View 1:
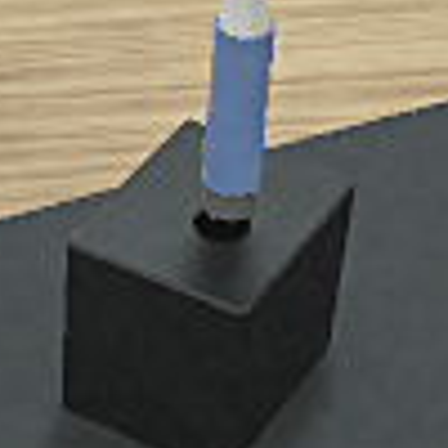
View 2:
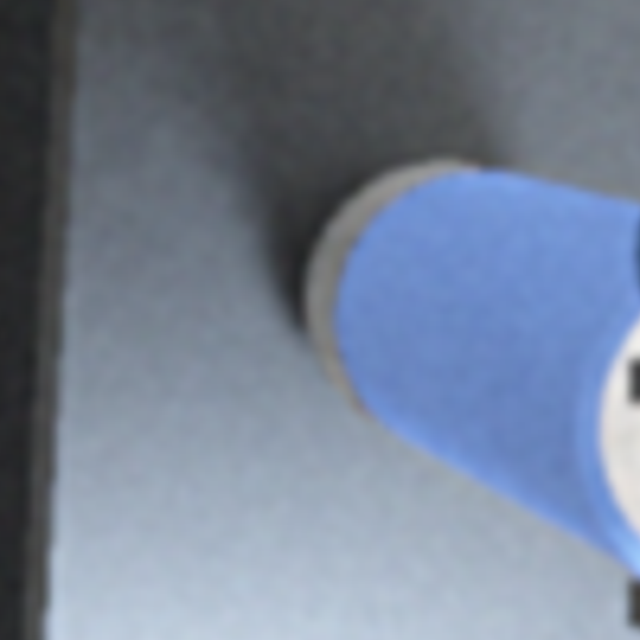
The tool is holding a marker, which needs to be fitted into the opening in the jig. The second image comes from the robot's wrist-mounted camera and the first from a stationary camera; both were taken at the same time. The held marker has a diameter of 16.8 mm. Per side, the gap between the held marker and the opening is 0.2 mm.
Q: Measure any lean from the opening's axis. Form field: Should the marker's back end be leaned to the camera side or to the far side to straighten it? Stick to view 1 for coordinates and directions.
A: The back end should be leaned 4° to the camera side.
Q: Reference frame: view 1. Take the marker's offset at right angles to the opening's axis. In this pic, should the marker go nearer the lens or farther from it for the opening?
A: Farther
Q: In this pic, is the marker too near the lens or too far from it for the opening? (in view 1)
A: Too near
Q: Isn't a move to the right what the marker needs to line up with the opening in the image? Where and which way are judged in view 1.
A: No
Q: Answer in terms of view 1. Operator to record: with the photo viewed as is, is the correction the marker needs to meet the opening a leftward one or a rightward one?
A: Leftward
